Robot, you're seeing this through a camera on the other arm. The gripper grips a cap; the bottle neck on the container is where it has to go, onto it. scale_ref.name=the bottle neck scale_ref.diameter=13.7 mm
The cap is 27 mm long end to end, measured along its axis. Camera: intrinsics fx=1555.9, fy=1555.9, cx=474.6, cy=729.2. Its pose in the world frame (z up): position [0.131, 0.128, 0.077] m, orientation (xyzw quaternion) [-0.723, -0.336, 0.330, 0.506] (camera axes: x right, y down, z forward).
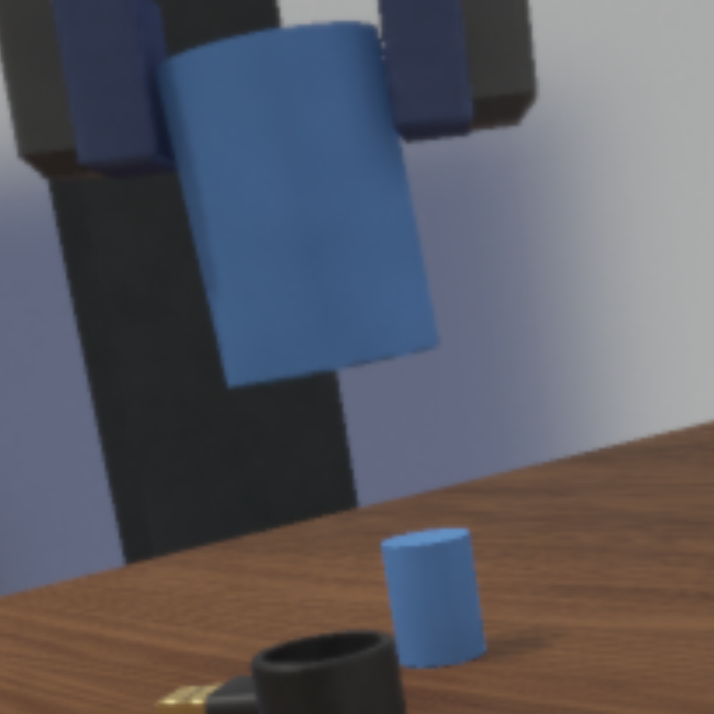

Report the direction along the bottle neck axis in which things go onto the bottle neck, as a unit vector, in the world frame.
[0.00, 0.00, -1.00]
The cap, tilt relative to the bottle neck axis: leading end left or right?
Right
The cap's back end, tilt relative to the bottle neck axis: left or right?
Left
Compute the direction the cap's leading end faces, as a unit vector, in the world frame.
[0.03, 0.04, -1.00]
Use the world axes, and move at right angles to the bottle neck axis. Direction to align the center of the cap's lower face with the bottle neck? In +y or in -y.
-y
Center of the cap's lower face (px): (334, 367)
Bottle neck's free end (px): (322, 647)
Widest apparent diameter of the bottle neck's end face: 147 px
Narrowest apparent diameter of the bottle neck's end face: 30 px
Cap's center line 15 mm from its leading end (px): (297, 195)
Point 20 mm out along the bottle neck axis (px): (285, 431)
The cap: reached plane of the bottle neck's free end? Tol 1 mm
No
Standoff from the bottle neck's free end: 0.0248 m
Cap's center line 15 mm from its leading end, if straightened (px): (306, 193)
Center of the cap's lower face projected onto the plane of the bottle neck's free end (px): (377, 634)
